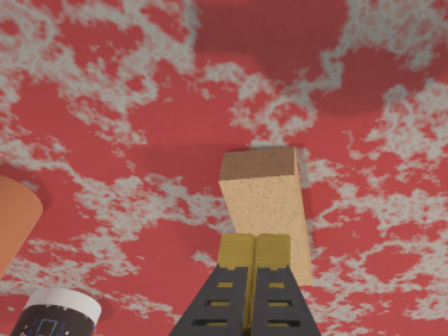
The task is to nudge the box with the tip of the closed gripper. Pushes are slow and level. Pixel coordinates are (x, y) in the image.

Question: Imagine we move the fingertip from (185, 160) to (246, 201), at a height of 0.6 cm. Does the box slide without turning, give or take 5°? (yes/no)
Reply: no
